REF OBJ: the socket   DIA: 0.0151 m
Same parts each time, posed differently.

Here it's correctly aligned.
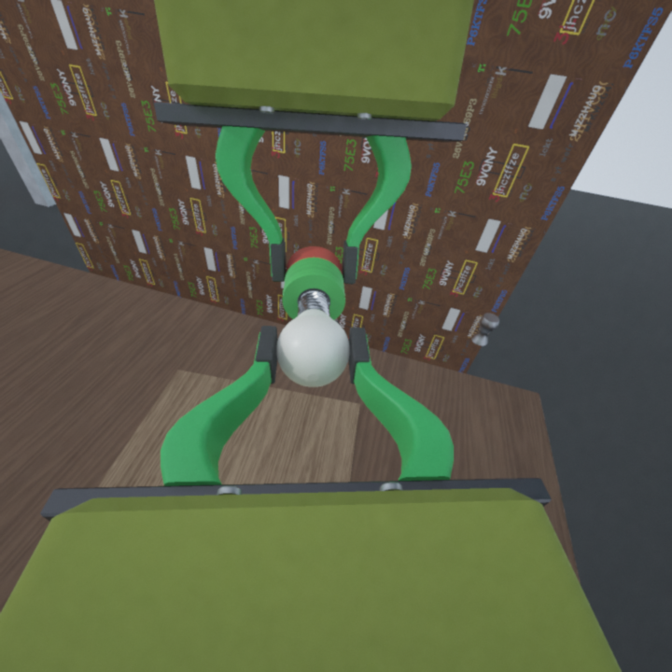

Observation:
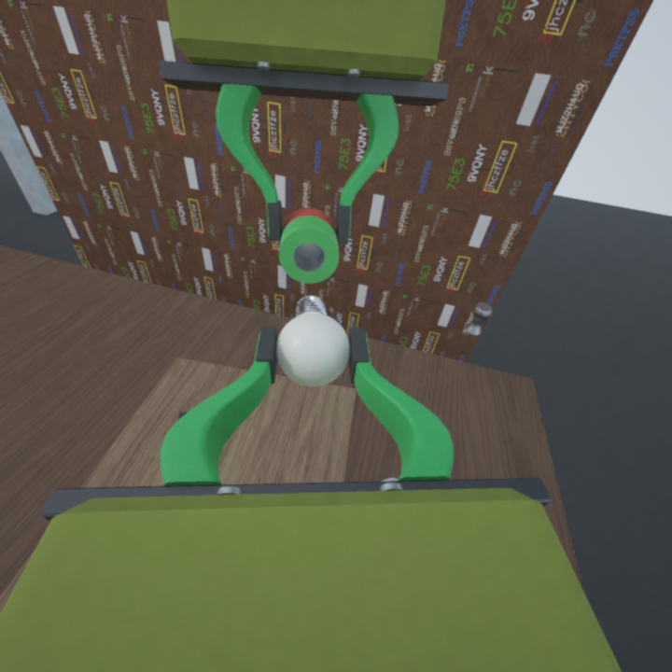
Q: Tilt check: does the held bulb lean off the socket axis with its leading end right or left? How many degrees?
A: 1.8° left
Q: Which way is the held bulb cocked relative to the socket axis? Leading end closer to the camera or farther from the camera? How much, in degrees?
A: 4.6° farther

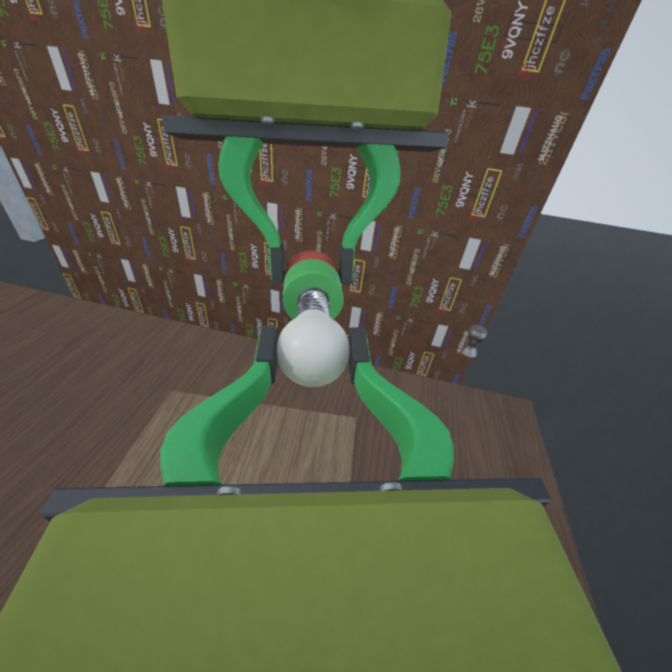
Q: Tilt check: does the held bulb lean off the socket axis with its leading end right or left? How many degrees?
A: 2.9° right
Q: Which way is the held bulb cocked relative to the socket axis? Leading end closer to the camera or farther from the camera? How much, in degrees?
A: 4.5° closer

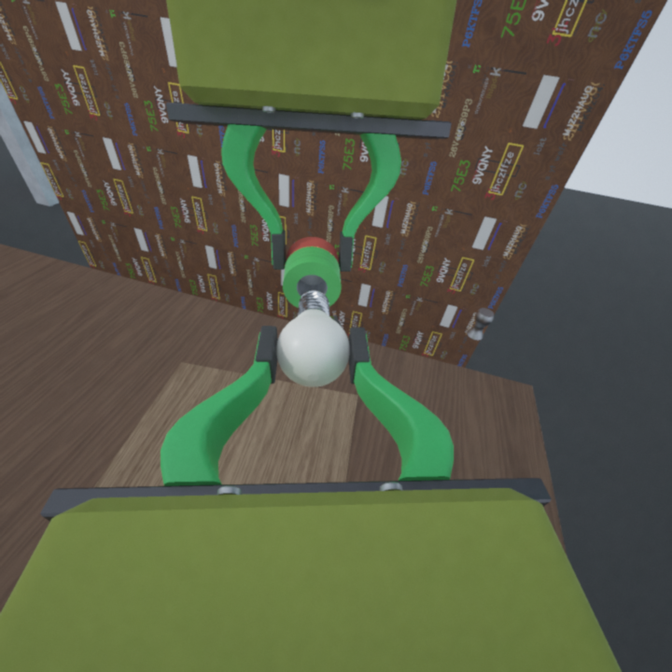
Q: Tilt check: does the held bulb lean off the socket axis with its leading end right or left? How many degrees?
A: 0.0°
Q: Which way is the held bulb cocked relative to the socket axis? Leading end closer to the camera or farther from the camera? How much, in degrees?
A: 0.0°

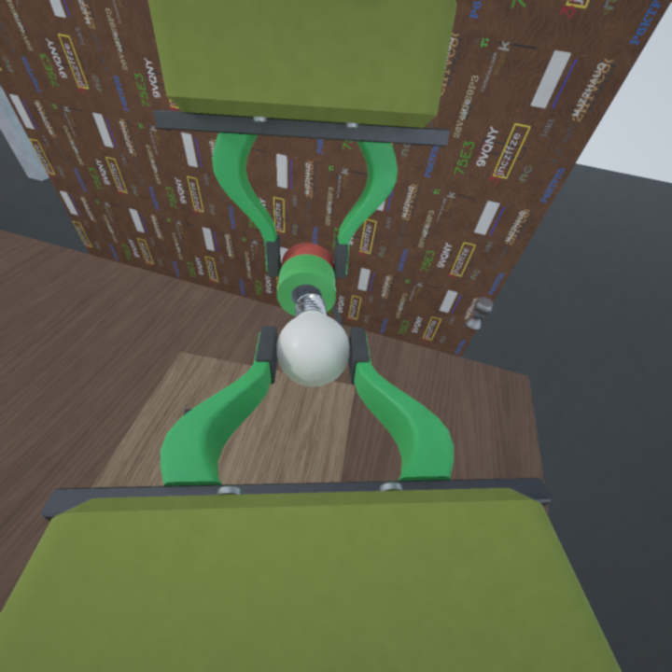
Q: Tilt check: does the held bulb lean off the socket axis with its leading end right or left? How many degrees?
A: 2.6° left
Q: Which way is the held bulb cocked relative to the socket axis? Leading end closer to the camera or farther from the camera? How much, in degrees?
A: 7.5° farther

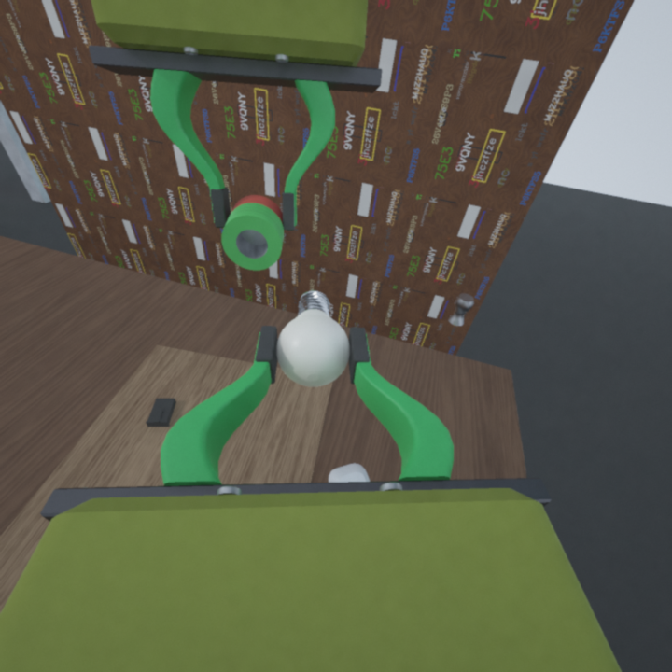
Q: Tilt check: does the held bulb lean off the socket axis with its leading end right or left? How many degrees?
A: 0.0°
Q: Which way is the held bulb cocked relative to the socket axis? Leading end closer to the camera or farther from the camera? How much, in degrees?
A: 0.0°
